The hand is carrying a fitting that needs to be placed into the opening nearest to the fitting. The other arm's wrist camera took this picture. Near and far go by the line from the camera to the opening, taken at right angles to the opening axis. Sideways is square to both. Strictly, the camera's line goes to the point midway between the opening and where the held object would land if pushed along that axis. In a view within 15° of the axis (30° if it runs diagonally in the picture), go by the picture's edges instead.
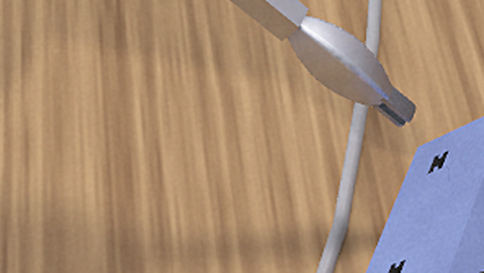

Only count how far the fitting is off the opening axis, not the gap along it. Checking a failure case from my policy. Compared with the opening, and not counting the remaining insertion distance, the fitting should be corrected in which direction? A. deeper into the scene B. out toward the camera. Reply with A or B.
B
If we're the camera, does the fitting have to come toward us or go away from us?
toward us
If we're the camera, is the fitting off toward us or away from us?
away from us
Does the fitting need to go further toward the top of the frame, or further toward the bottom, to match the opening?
Further toward the bottom
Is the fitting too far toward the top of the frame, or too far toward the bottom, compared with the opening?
Too far toward the top
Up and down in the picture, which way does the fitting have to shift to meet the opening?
Down
